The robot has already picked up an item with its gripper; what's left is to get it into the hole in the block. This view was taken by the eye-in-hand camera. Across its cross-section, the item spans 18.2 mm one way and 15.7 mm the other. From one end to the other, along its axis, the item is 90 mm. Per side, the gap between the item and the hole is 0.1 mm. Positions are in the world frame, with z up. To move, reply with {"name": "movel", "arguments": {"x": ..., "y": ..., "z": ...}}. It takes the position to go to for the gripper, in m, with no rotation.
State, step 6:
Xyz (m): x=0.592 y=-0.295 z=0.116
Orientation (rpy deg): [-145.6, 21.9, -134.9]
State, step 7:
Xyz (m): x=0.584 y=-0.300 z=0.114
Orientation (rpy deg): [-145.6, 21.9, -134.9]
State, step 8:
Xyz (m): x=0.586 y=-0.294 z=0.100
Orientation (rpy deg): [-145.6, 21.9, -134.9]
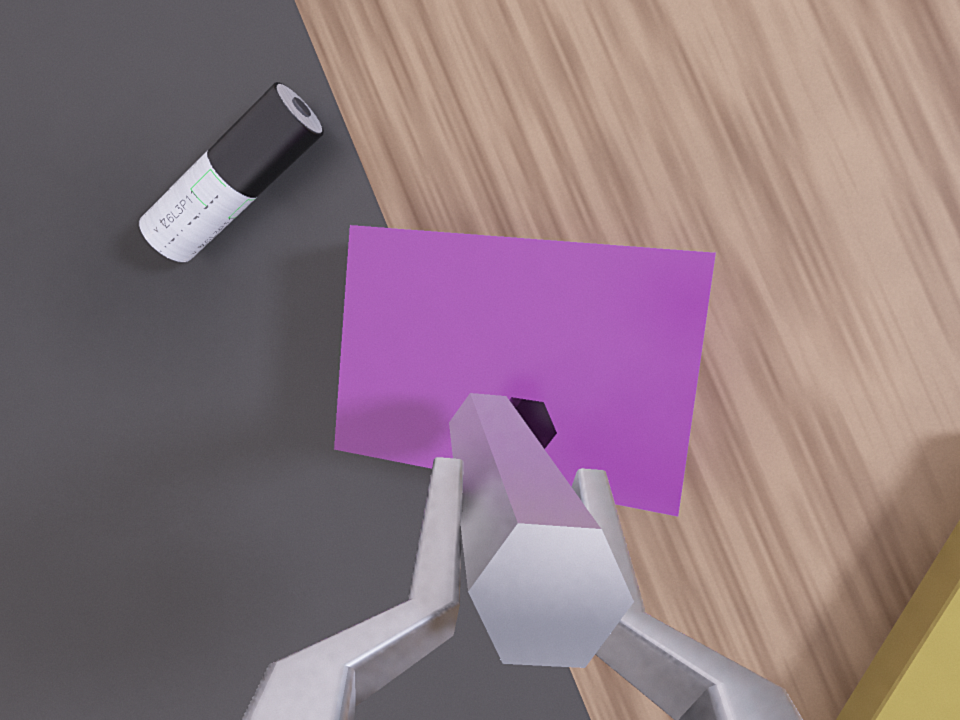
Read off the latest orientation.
[-145.6, 21.9, -134.9]
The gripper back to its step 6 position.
{"name": "movel", "arguments": {"x": 0.592, "y": -0.295, "z": 0.116}}
